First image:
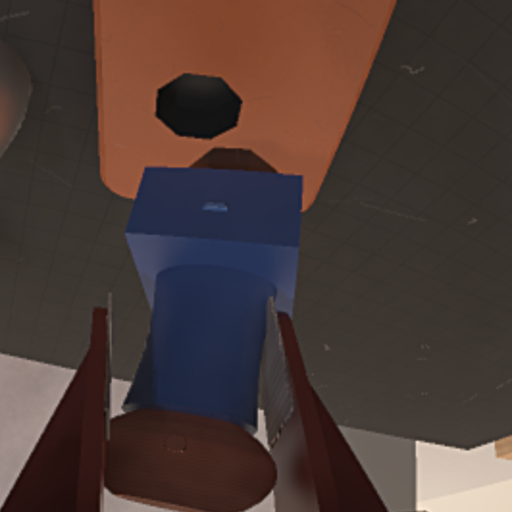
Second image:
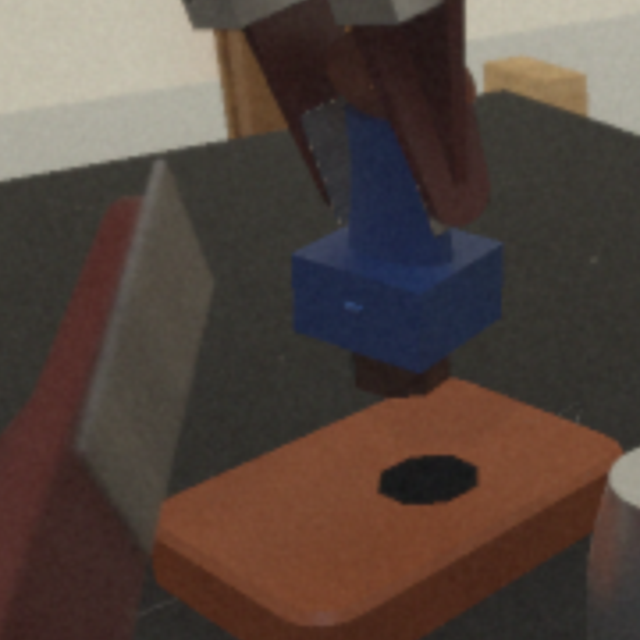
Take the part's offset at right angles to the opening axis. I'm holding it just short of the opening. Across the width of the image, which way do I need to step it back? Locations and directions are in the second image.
To the right.

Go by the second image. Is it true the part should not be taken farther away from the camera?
Yes

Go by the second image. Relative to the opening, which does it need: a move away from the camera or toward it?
toward

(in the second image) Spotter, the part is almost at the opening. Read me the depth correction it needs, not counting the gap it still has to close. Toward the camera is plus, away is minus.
+8.9 mm

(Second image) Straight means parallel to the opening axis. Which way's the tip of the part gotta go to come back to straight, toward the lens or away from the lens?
Toward

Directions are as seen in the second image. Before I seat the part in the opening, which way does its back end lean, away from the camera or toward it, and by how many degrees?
Toward the camera, by 5 degrees.

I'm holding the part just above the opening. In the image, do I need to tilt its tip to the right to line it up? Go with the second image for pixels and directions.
Yes
